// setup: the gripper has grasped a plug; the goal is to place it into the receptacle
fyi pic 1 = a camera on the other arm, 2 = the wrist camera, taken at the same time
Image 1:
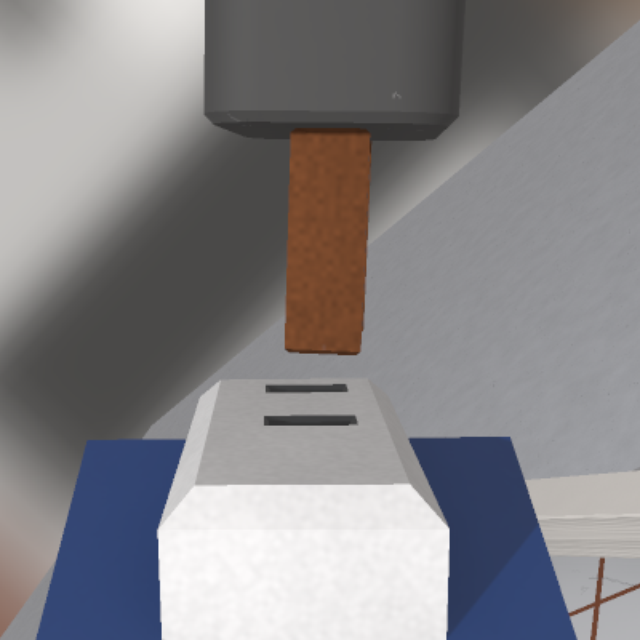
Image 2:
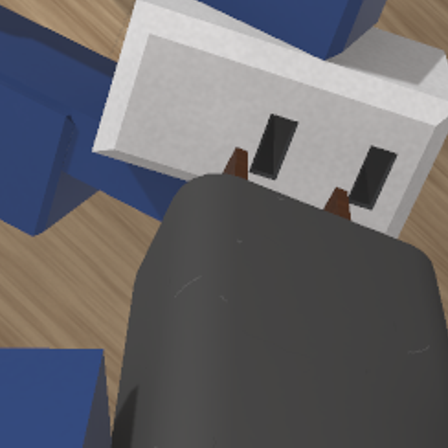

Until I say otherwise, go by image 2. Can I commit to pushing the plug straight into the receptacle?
No. Tilt the plug's tail end 2.6° to the near side, pivoting on its leading end. Roll it 5.8° counterclockwise, as seen from its tail end. Shift the plug 5 mm right. Then push it straight in.

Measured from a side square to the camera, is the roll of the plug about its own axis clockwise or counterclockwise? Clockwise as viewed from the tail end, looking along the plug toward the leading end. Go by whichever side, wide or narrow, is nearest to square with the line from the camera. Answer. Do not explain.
Clockwise
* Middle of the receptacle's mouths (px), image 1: (308,403)
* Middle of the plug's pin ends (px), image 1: (326,342)
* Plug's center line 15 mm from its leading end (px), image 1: (333,171)
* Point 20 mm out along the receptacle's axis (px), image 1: (307,191)
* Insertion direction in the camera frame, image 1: [0.02, 0.98, 0.22]
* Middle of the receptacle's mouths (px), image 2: (322,163)
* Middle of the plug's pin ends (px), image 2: (280,188)
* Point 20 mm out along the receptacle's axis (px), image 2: (328,249)
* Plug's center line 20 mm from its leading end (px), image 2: (284,289)
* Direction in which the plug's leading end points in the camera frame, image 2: [0.02, -0.59, 0.81]
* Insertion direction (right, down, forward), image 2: [0.04, -0.55, 0.84]
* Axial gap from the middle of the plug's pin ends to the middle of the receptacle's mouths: 7 mm
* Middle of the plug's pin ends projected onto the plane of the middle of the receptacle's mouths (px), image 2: (280,161)
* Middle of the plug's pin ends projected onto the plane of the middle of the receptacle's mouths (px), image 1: (326,416)

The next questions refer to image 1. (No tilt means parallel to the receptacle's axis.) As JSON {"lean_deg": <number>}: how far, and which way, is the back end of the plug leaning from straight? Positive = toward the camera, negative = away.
{"lean_deg": -1.9}
